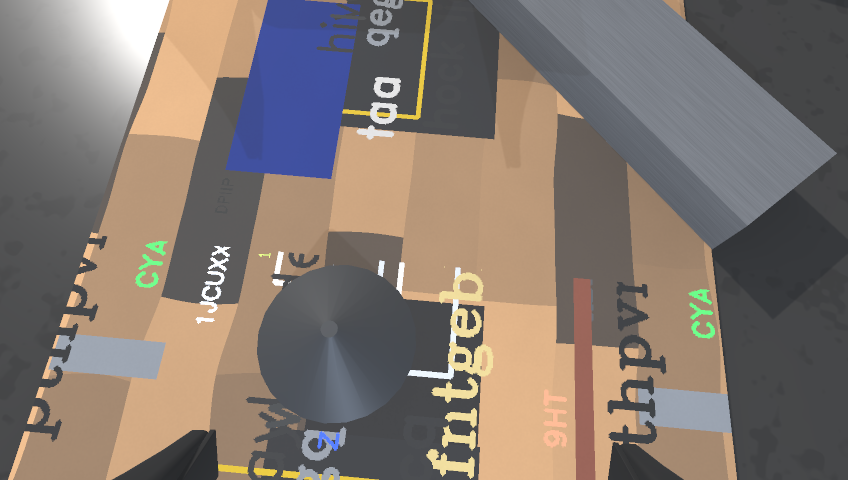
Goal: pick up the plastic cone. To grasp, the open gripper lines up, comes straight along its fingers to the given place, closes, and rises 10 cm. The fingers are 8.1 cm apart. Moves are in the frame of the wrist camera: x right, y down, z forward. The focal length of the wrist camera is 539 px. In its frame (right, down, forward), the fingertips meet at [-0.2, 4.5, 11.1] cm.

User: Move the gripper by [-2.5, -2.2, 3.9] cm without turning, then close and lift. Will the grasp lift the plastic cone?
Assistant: No

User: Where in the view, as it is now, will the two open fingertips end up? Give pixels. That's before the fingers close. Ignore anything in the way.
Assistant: [179, 318] and [470, 328]

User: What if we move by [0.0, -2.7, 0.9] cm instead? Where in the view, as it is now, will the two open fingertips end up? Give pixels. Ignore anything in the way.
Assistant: [233, 313] and [594, 325]

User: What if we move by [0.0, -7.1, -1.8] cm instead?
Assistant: [179, 82] and [643, 99]
